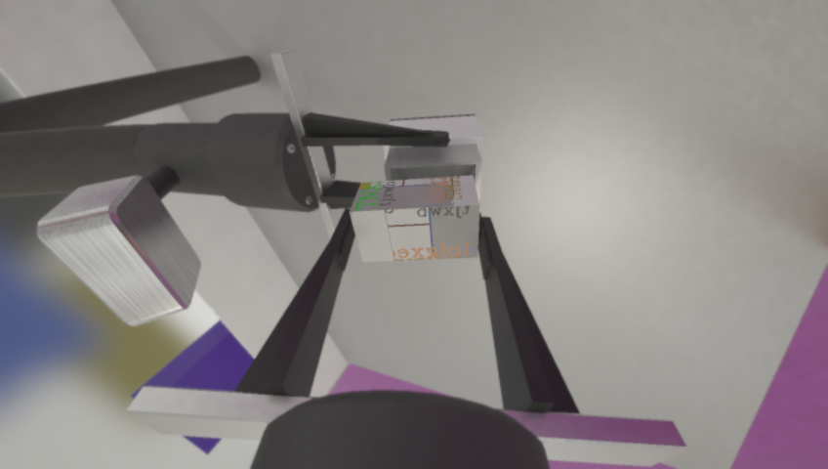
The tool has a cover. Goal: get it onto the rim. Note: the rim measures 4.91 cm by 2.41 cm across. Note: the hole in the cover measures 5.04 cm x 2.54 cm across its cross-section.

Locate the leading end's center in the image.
(418,203)
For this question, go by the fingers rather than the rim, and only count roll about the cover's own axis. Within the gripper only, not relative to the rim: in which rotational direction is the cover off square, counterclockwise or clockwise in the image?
Counterclockwise
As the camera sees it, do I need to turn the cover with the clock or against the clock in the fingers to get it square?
with
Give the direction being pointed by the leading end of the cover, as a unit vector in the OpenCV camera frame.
[0.05, -0.61, 0.79]
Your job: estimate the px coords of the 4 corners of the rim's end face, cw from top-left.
(383,166), (482,161), (479,203), (389,206)
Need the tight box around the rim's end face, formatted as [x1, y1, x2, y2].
[383, 161, 482, 206]
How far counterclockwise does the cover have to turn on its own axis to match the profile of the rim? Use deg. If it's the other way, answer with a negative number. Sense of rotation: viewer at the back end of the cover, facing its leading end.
-1
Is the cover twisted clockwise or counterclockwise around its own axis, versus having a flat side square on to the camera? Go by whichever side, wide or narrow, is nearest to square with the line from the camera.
Counterclockwise
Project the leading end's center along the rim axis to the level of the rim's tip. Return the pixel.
(419,190)
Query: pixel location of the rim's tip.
(433,185)
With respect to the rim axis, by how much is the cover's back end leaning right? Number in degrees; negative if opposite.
0
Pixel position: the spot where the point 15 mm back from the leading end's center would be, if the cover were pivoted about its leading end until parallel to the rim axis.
(417,221)
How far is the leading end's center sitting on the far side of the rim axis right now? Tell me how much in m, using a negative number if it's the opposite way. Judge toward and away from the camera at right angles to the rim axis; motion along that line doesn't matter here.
0.0033
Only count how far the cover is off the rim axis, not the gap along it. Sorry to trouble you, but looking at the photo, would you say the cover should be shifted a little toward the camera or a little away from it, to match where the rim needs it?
toward
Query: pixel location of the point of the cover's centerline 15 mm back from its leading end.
(417,221)
